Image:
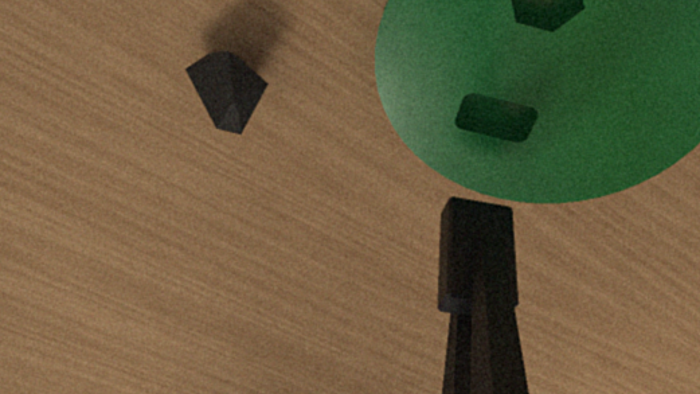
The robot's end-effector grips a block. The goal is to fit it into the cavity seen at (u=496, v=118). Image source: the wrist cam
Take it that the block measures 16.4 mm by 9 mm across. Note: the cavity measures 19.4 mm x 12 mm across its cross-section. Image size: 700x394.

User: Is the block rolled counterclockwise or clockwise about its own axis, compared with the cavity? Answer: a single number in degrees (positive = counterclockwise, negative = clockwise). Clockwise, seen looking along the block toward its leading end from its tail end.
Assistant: -1
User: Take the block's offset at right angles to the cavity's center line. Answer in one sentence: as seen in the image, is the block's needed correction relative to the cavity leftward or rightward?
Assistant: Its needed correction is rightward.
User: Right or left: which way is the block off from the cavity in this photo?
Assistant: It's off to the left.
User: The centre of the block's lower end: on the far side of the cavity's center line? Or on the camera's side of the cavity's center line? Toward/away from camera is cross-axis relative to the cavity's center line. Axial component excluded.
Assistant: far side
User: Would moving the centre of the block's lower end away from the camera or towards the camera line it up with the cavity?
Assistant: towards
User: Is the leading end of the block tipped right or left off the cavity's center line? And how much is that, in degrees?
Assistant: 1 degree left
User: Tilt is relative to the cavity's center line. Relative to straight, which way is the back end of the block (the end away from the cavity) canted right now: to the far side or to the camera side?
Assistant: Far side
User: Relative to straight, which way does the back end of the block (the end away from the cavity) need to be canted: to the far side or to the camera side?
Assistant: Camera side
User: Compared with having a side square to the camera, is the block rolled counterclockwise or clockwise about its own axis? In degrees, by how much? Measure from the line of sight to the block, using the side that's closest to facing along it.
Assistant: 19 degrees clockwise
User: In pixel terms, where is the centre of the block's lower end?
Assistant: (476, 209)
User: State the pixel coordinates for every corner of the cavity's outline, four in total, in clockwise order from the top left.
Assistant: (465, 90), (541, 109), (524, 144), (452, 127)
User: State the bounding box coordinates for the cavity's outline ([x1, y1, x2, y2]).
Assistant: [452, 90, 541, 144]
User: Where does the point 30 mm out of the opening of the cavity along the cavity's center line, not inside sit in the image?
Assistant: (500, 211)
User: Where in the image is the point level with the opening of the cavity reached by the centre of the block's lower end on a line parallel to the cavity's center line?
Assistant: (476, 171)
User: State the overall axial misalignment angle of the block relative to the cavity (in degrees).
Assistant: 10
